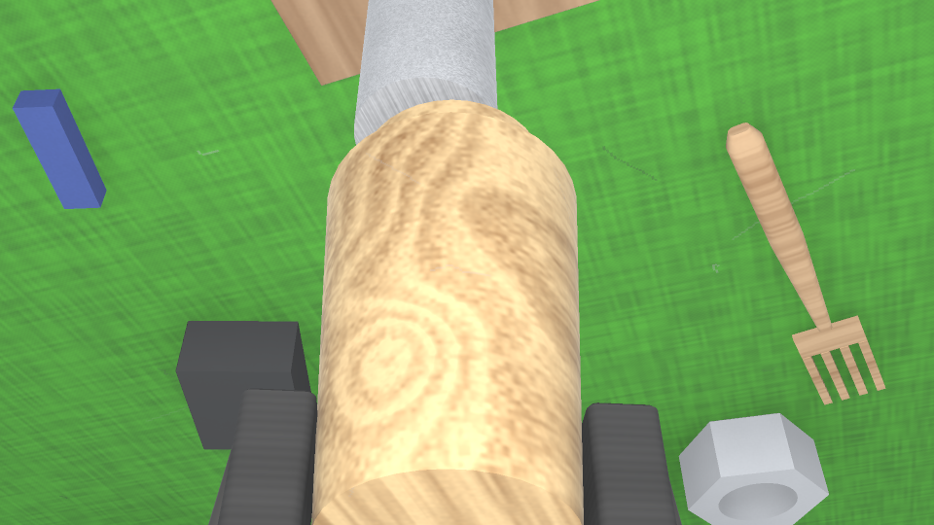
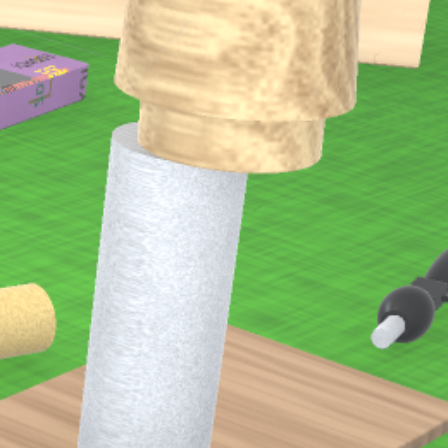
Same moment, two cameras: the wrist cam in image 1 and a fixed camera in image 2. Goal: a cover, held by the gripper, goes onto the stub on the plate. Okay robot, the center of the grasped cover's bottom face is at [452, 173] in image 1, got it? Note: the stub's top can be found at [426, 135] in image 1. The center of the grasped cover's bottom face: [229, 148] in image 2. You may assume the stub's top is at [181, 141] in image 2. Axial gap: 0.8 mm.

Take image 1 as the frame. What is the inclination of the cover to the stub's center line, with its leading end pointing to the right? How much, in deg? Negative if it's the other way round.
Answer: 0

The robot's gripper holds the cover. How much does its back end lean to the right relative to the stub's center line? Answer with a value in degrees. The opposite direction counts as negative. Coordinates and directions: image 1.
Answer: 0
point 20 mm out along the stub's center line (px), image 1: [422, 233]
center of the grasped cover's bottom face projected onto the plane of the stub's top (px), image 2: [228, 153]
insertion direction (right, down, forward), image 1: [0.00, -0.74, 0.67]
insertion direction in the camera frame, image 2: [-0.12, 0.90, 0.43]
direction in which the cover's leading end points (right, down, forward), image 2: [-0.09, 0.91, 0.40]
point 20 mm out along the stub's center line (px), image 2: [197, 13]
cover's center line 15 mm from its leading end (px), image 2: [238, 50]
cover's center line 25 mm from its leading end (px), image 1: [451, 293]
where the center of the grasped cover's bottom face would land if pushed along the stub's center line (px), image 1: [452, 170]

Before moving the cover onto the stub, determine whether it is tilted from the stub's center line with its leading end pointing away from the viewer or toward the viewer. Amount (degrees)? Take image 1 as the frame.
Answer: 3 degrees away

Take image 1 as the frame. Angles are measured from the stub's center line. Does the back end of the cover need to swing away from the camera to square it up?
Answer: Yes

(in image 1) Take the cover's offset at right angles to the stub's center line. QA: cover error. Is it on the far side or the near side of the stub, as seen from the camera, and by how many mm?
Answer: Far side, 6.8 mm

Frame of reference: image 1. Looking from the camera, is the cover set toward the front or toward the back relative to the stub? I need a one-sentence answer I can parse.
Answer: It is set toward the back.

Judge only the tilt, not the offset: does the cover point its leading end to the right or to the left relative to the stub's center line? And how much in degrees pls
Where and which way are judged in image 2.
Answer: 2 degrees right

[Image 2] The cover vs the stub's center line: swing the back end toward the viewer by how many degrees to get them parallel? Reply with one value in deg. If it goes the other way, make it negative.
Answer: 2

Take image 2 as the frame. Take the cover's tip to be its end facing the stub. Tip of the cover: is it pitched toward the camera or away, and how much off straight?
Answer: Toward, 2°
